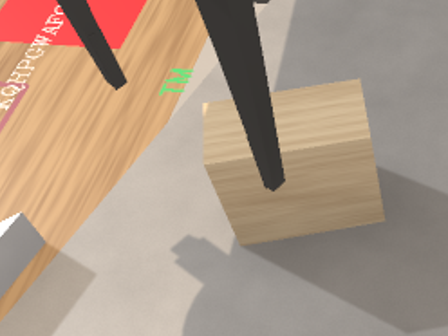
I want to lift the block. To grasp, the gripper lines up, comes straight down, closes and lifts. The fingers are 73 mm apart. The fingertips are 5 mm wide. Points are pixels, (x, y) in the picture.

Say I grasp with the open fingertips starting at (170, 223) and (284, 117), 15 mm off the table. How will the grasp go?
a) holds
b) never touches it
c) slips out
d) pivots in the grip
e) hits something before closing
c
